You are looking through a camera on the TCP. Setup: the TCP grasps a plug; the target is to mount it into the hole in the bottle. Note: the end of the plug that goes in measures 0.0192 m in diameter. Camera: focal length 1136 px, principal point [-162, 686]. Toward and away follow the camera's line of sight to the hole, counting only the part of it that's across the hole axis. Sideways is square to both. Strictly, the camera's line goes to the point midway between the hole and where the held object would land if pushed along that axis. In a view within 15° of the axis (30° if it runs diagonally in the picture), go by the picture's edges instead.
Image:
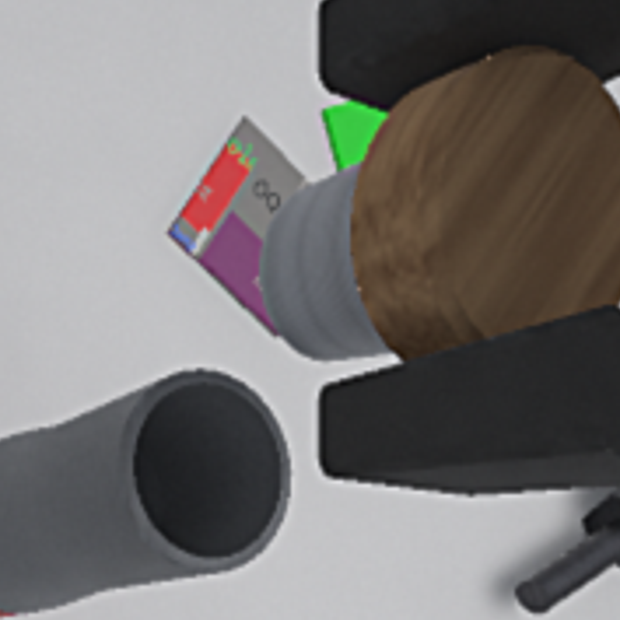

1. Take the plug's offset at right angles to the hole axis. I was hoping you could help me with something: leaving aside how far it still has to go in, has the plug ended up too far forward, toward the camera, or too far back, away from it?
back

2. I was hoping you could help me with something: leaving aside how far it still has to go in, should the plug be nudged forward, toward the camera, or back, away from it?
forward

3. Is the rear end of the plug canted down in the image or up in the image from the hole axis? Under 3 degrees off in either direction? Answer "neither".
Down

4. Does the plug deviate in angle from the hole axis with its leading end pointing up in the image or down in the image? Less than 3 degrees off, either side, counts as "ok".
Up
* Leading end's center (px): [327, 273]
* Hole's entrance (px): [209, 470]
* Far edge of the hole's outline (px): [276, 442]
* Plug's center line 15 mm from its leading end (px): [452, 237]
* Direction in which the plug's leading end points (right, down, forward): [-0.37, -0.11, 0.92]
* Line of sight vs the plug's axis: 46 degrees
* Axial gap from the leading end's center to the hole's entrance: 10.6 mm
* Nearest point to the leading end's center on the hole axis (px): [274, 451]
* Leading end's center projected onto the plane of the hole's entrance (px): [259, 306]
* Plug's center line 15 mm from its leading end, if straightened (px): [445, 216]
